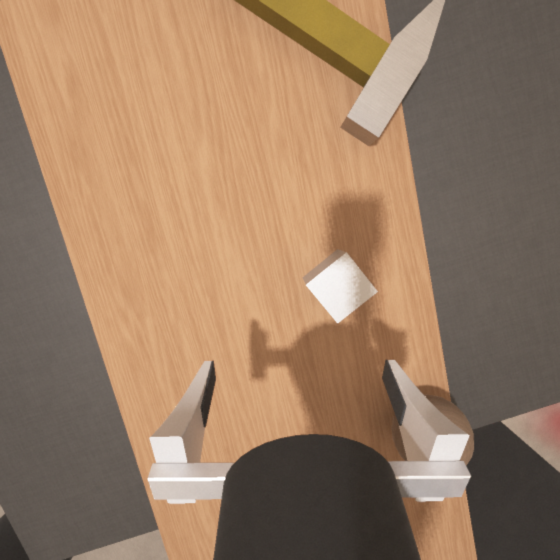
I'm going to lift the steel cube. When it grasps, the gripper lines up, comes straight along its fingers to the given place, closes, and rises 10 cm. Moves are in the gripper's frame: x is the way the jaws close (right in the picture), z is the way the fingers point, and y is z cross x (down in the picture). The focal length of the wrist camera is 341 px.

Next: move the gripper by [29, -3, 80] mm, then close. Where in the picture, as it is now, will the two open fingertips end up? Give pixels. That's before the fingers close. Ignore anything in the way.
[276, 281] and [394, 280]

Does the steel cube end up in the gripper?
Yes.

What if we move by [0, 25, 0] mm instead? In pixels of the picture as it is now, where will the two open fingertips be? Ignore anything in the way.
[219, 406] and [376, 405]

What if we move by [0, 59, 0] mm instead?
[224, 448] and [368, 447]

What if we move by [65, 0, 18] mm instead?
[345, 343] and [497, 343]

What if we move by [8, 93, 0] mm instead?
[242, 485] and [374, 484]
